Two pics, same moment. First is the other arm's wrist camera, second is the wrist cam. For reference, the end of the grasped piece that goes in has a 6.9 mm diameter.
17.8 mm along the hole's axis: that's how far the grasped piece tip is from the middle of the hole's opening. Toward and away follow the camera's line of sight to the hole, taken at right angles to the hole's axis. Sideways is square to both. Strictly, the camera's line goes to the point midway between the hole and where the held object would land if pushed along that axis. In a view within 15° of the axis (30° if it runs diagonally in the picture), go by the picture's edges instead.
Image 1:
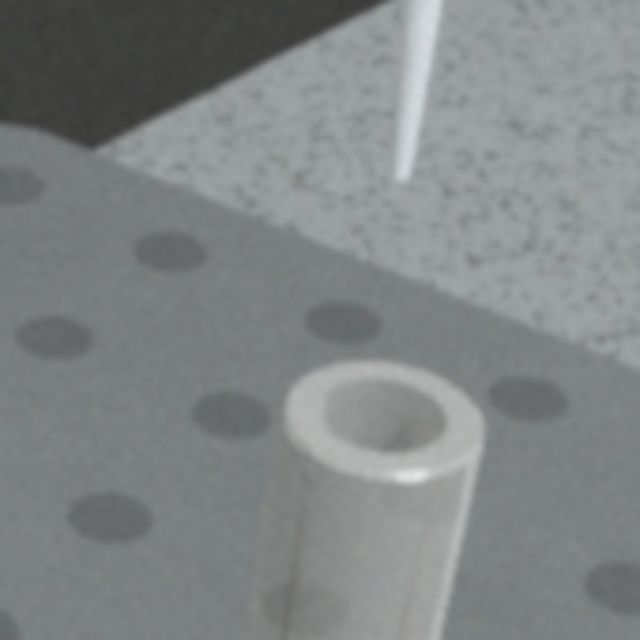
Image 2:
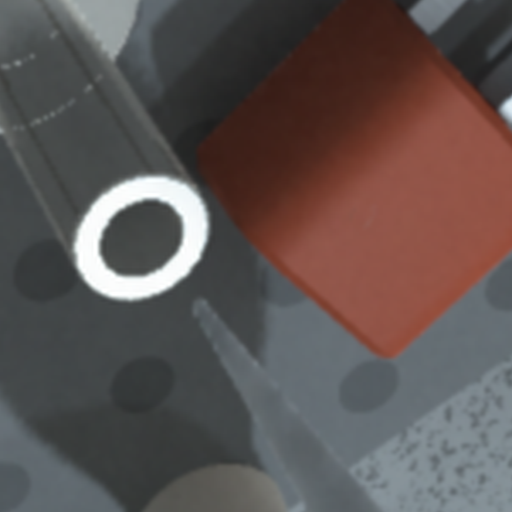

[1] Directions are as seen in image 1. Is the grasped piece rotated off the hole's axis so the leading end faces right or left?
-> right

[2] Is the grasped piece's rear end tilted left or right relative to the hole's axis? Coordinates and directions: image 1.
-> left

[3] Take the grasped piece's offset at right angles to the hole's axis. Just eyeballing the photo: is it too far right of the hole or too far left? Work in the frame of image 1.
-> It's too far left.

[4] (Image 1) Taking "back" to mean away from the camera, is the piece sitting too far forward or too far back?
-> too far back

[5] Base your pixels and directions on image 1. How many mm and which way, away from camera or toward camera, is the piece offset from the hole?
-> 2.7 mm away from the camera.

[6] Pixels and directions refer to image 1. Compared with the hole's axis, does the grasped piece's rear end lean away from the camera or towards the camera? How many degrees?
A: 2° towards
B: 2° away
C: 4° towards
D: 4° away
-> D

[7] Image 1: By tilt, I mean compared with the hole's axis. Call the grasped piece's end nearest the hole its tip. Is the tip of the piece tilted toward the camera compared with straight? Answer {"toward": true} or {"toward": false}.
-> {"toward": true}
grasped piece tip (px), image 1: (399, 175)
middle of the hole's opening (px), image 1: (382, 415)
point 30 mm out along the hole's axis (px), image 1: (454, 32)
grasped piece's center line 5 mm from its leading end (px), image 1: (407, 106)
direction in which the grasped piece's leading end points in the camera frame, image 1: [0.00, 0.76, 0.65]
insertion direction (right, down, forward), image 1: [-0.03, 0.71, 0.71]
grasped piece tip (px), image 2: (198, 305)
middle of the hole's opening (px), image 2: (141, 239)
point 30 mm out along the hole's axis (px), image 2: (241, 405)
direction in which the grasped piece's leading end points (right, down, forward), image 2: [-0.26, -0.59, 0.77]
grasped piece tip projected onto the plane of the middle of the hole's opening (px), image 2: (141, 211)
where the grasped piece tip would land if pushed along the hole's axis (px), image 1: (360, 391)
